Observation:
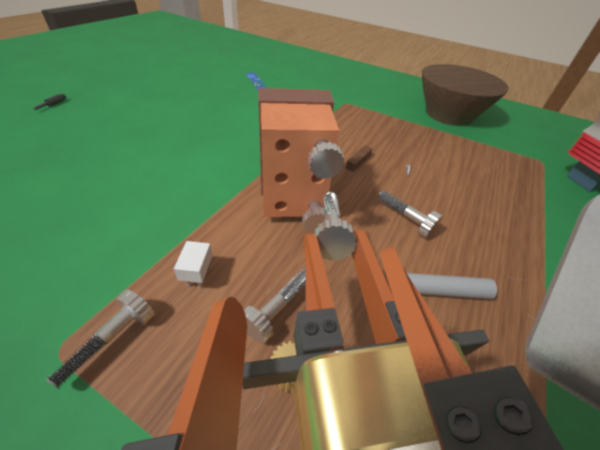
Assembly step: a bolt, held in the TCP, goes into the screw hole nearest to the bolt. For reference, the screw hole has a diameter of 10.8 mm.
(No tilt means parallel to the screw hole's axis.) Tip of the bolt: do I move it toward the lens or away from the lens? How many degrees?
Toward the lens, 16°

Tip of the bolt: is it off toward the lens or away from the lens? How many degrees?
Away from the lens, 16°

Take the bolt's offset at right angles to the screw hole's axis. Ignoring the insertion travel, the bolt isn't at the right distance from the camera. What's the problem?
It's too close to the camera.

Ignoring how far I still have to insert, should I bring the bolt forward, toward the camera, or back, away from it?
I should bring it back.

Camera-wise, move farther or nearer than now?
Farther

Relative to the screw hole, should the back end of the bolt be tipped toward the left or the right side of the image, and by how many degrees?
Toward the right side, 4 degrees

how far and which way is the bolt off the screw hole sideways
5.7 mm right

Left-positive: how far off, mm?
-5.7 mm
